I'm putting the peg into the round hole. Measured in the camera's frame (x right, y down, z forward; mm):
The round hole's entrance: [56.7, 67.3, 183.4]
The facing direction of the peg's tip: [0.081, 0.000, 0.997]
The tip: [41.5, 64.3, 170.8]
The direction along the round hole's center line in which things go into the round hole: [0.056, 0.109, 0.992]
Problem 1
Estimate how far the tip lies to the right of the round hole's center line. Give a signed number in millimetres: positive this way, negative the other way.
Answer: -14
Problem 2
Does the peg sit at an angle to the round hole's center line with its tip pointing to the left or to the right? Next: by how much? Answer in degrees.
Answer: 1° right
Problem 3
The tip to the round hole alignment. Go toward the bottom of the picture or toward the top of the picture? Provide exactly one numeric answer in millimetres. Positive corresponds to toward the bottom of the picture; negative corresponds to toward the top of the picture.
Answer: 2
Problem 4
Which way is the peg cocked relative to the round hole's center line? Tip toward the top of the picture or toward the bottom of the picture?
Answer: Up
